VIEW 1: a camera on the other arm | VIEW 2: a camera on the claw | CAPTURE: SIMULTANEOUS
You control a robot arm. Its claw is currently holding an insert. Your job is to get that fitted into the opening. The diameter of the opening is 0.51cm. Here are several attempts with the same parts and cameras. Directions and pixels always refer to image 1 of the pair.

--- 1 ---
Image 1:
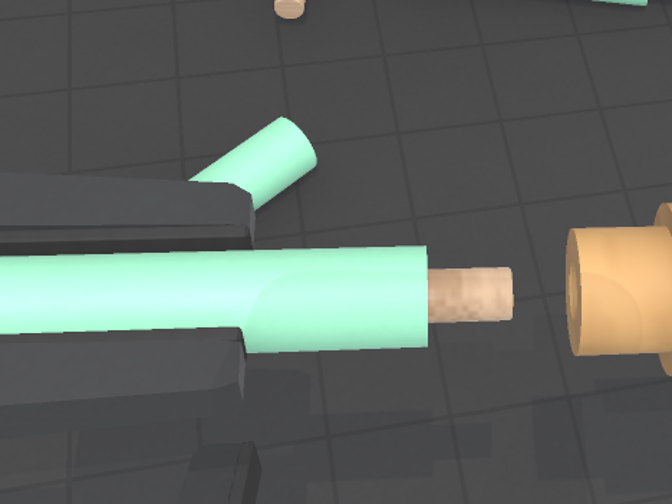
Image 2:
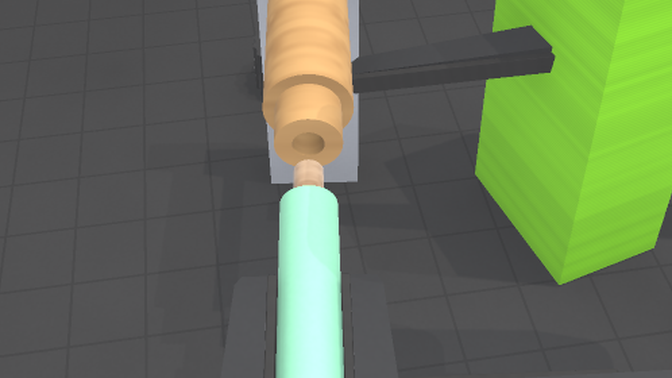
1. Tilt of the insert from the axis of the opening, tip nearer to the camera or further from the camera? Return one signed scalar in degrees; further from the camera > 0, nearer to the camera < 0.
0.0

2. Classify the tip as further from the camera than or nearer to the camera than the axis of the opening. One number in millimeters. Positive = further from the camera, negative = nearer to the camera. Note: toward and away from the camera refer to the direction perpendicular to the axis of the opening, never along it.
0

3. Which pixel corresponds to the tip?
(510, 293)

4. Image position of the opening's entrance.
(573, 291)

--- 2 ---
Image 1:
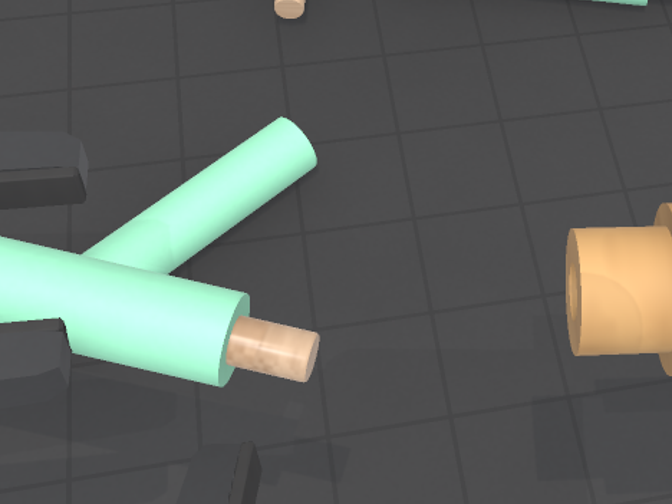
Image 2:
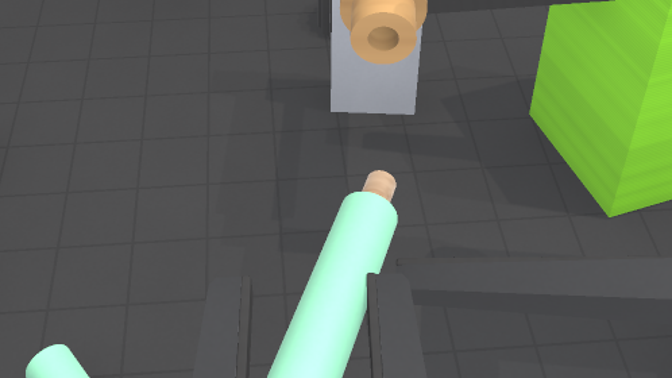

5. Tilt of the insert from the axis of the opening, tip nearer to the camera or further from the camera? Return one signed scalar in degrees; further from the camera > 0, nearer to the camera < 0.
-5.0

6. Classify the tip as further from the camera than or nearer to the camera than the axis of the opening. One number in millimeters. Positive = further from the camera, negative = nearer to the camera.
+8

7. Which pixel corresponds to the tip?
(312, 357)

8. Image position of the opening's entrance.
(573, 291)

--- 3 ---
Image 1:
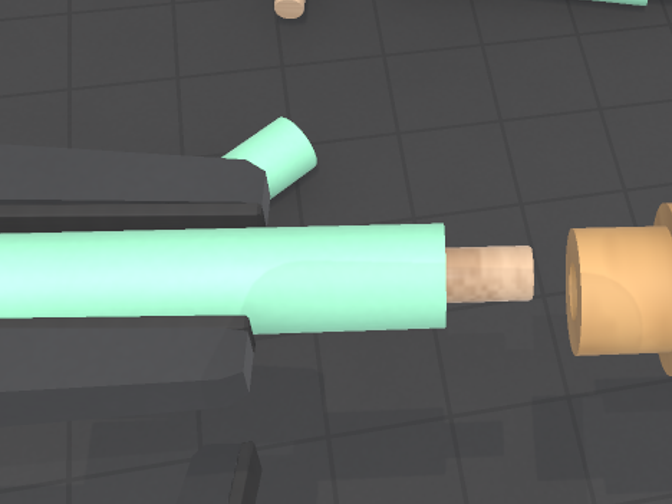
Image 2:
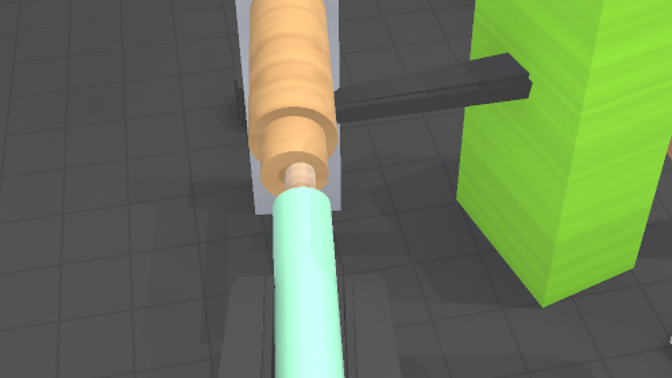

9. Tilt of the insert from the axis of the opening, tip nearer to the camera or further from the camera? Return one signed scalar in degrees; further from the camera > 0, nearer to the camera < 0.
0.0

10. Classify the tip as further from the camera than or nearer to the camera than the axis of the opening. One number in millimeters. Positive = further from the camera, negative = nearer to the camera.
-4

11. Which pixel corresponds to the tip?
(531, 272)

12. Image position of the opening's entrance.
(573, 291)

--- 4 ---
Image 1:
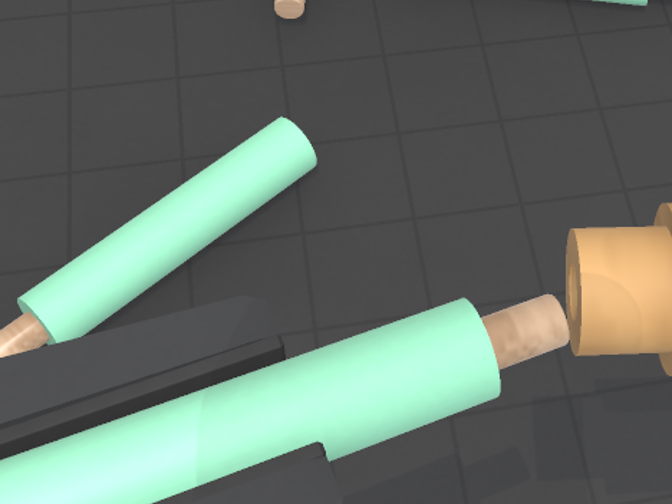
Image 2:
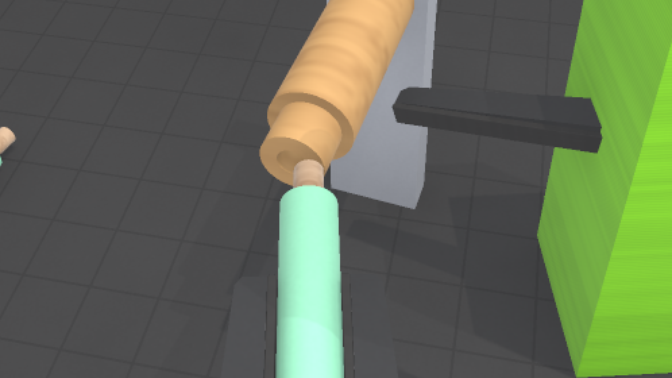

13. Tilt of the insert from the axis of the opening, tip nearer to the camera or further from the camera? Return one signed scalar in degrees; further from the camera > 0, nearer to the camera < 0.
+11.5

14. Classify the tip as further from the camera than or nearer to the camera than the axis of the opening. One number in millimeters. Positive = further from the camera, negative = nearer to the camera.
-3

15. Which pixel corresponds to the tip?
(558, 318)

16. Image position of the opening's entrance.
(573, 291)

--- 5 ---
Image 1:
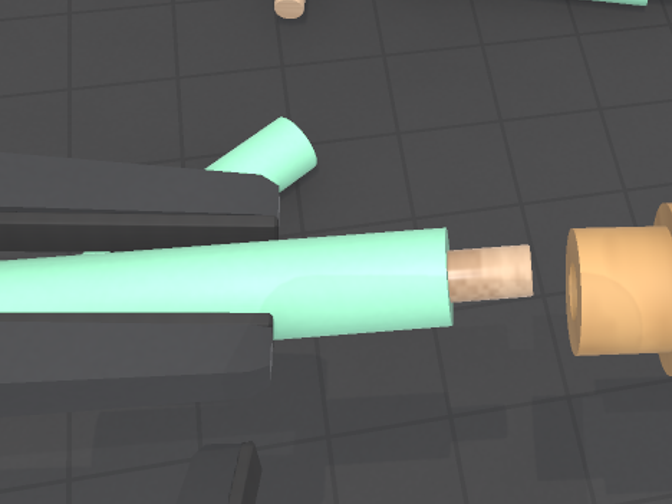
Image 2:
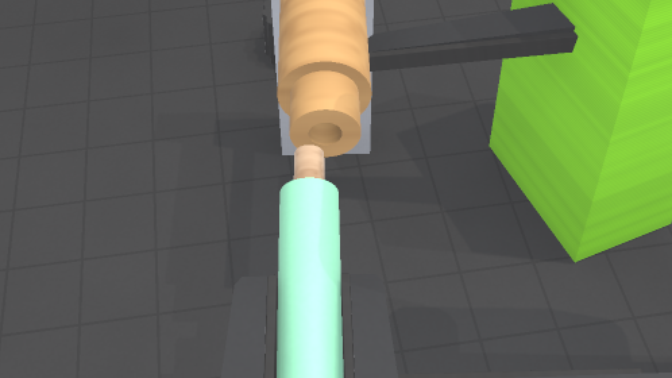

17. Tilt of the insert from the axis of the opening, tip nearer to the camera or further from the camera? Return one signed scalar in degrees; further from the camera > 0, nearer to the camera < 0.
-4.8

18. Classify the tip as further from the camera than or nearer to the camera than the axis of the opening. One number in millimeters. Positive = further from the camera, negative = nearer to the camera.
+2

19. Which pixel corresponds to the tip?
(531, 270)

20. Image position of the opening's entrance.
(573, 291)
